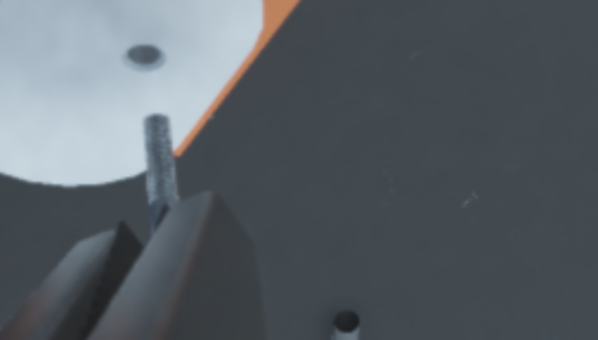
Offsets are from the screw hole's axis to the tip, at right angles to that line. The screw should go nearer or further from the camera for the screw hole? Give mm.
Nearer, 3 mm.
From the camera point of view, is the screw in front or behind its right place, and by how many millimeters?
Behind, 3 mm
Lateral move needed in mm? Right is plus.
-2 mm
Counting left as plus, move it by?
2 mm
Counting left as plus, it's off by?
-2 mm
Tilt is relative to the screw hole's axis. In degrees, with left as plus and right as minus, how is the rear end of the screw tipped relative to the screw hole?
-5°
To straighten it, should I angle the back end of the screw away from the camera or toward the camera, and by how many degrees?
Toward the camera, 4 degrees
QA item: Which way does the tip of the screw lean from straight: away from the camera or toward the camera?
The tip leans 4° toward the camera.
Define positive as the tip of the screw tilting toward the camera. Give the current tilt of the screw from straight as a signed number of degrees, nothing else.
4
